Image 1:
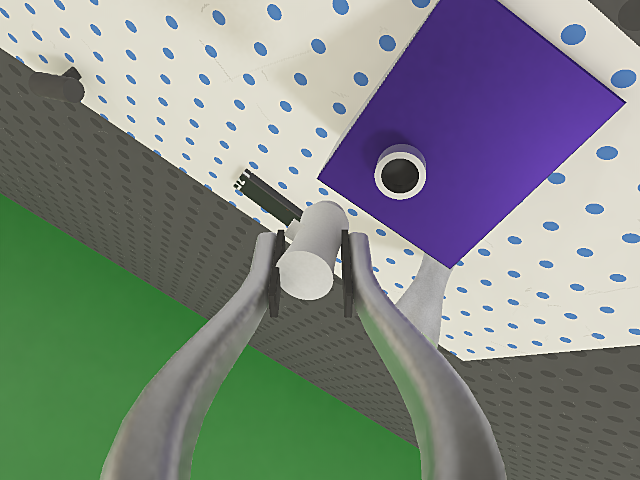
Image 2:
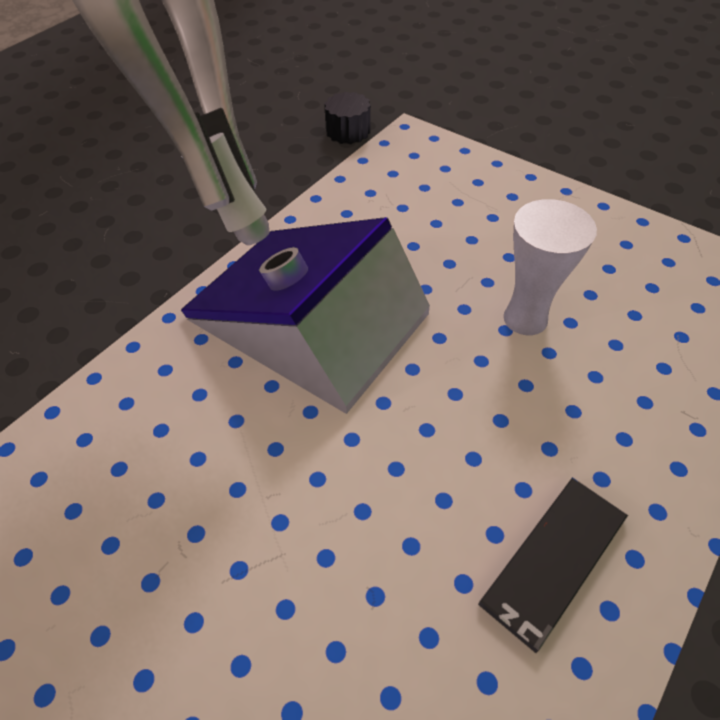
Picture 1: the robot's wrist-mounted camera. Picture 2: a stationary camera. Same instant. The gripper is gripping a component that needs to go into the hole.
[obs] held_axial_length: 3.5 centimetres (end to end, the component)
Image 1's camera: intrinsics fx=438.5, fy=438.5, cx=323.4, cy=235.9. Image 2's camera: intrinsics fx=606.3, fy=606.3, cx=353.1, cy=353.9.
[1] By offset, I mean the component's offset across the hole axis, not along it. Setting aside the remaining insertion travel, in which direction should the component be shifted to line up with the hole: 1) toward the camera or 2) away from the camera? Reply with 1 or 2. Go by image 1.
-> 1

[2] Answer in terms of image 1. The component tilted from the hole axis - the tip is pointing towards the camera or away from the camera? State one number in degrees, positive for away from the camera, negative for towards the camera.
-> -0.4
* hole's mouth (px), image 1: (399, 176)
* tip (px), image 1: (329, 213)
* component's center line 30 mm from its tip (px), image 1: (308, 265)
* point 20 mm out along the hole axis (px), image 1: (396, 201)
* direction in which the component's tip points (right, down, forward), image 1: [0.20, -0.50, 0.84]
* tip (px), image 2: (257, 237)
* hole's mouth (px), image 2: (278, 260)
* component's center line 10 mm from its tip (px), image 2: (242, 212)
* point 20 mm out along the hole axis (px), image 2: (252, 216)
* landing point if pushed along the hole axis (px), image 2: (283, 280)
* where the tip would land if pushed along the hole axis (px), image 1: (338, 190)
